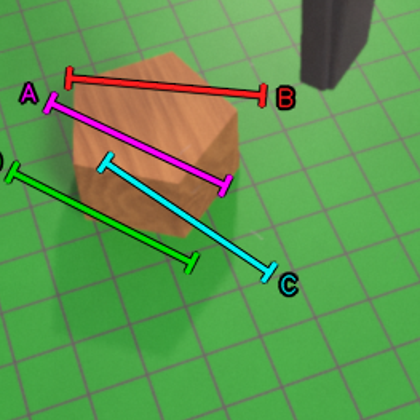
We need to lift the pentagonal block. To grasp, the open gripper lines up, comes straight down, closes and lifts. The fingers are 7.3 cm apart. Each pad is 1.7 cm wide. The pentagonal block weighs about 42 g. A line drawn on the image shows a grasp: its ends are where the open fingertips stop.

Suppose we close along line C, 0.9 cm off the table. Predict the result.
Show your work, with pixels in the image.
Open fingertips: (105, 162) and (269, 272)
Way in: a finger hits the pentagonal block at (73, 138).
Answer: A finger hits the pentagonal block on the way in.
